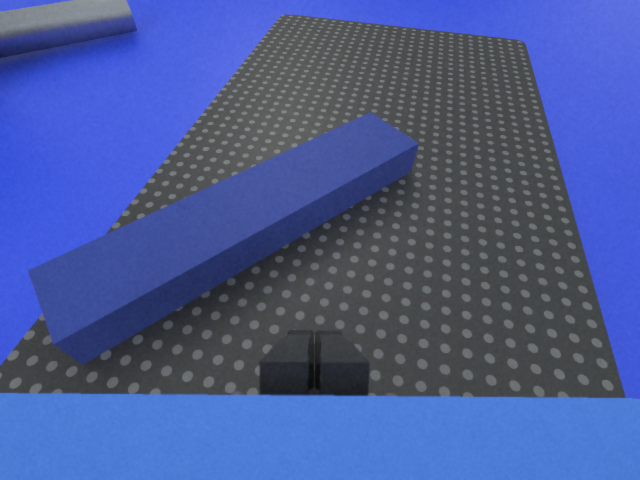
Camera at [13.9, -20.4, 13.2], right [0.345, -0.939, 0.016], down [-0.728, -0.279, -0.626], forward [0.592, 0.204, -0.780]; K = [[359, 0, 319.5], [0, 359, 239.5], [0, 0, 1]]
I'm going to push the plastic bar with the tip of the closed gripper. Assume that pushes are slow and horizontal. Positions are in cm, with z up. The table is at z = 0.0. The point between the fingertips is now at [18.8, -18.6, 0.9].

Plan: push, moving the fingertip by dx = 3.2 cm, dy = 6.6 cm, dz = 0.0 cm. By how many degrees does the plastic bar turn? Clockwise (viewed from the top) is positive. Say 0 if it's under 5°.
20
